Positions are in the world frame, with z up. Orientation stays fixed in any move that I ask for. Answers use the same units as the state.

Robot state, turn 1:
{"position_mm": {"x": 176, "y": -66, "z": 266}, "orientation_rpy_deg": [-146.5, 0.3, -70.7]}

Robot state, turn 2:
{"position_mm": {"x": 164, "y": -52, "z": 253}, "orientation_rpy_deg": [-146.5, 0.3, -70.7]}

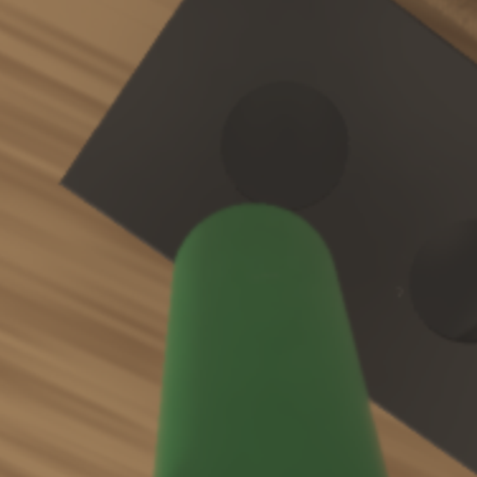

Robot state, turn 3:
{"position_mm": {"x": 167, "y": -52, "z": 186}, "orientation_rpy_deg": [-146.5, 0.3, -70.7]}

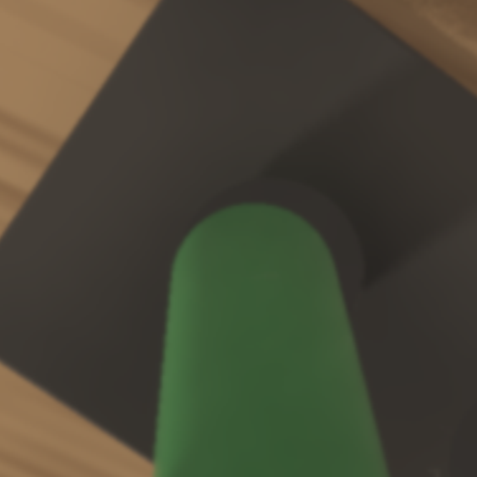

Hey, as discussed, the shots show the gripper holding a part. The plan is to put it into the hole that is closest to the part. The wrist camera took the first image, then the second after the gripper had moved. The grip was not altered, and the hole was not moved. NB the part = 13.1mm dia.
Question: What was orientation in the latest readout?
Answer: [-146.5, 0.3, -70.7]
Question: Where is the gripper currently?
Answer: {"x": 167, "y": -52, "z": 186}
